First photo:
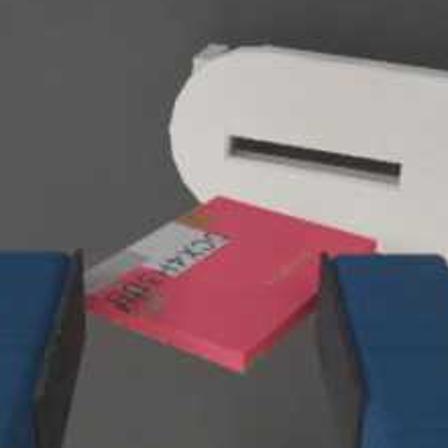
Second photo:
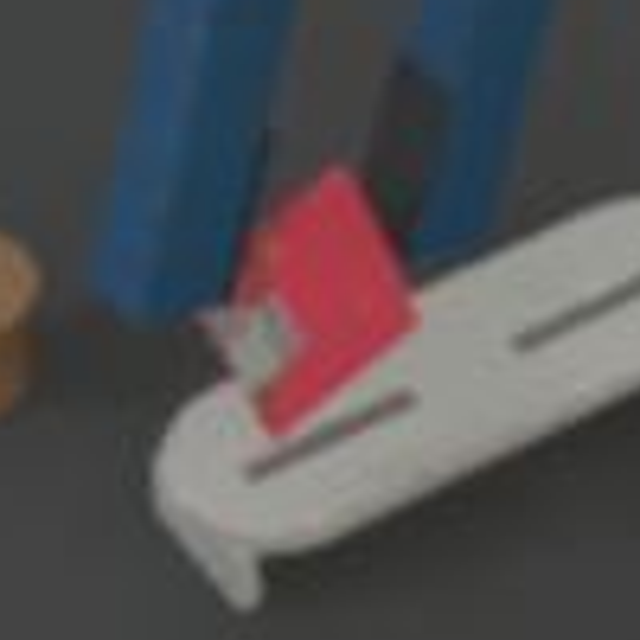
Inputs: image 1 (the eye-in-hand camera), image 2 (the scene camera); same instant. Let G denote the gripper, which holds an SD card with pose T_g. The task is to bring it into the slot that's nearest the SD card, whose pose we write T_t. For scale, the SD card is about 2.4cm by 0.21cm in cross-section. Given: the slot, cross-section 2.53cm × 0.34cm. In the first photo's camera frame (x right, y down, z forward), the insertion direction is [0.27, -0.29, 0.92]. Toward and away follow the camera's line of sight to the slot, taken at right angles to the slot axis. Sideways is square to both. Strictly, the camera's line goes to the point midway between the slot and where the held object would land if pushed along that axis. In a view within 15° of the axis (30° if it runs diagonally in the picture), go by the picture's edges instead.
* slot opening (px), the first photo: (312, 161)
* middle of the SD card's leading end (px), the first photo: (293, 223)
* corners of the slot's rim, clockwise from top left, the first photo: (229, 136), (401, 165), (398, 187), (227, 157)
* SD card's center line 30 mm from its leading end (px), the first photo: (158, 319)
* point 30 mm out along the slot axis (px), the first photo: (263, 254)
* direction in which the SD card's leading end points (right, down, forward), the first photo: [0.55, -0.24, 0.80]
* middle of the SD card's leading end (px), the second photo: (345, 379)
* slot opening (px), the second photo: (330, 430)
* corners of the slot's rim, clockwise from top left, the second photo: (238, 463), (407, 382), (421, 398), (252, 479)
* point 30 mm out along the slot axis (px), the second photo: (319, 258)
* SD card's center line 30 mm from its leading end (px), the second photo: (272, 239)
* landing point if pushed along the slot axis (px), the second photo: (349, 449)
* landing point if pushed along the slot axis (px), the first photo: (311, 187)
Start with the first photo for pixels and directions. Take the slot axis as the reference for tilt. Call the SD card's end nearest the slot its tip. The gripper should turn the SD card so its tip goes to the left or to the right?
So the tip goes to the left.
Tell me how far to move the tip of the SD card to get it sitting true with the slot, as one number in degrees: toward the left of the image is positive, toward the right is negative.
16.3°
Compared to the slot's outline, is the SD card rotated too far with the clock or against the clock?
against
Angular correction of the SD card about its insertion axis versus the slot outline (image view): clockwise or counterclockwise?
clockwise
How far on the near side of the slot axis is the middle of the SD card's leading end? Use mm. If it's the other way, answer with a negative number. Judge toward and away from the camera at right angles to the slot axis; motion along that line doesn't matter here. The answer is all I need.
-4
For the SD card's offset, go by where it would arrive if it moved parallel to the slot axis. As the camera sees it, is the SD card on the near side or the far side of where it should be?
the far side
